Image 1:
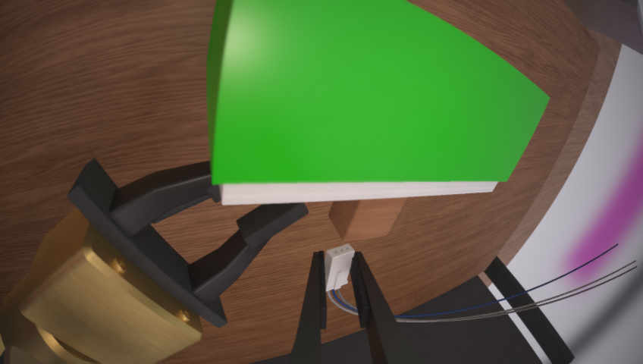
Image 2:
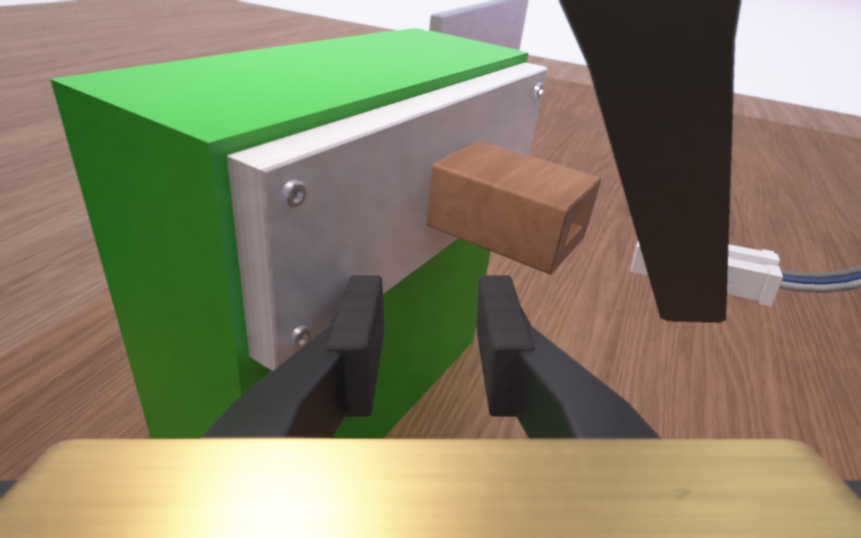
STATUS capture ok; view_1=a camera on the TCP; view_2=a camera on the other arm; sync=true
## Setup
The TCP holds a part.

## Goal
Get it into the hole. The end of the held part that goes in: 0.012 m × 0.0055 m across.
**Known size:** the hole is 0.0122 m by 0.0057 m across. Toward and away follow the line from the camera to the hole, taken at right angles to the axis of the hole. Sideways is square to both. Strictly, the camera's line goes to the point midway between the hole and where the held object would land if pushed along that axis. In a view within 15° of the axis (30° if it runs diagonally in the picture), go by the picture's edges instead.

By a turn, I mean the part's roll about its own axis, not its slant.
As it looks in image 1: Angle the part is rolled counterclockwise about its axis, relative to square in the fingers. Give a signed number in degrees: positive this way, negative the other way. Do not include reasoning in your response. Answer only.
28
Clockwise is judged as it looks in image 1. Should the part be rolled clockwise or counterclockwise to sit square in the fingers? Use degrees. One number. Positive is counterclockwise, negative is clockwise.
-28
